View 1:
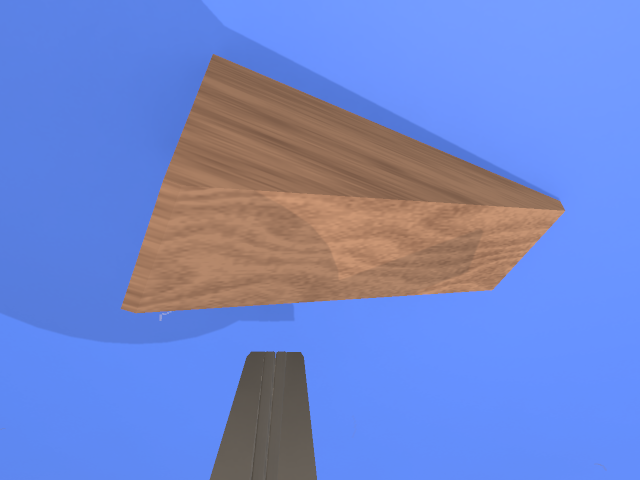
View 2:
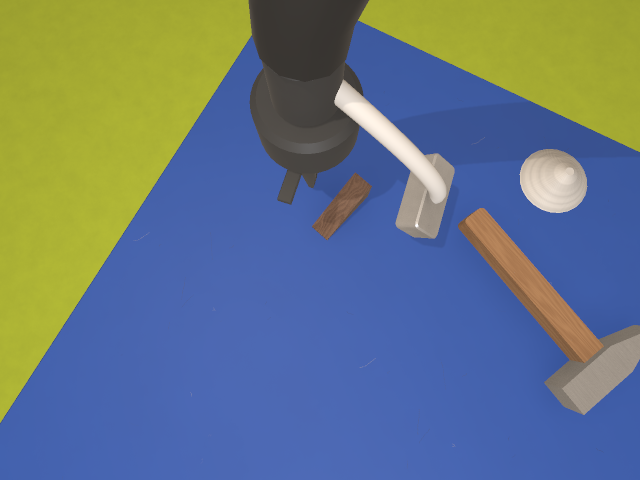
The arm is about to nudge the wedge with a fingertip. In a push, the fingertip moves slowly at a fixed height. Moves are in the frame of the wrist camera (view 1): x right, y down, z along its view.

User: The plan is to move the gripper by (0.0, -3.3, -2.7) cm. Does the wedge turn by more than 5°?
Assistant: Yes

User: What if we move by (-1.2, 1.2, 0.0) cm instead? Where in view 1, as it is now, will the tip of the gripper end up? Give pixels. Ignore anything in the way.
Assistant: (217, 412)
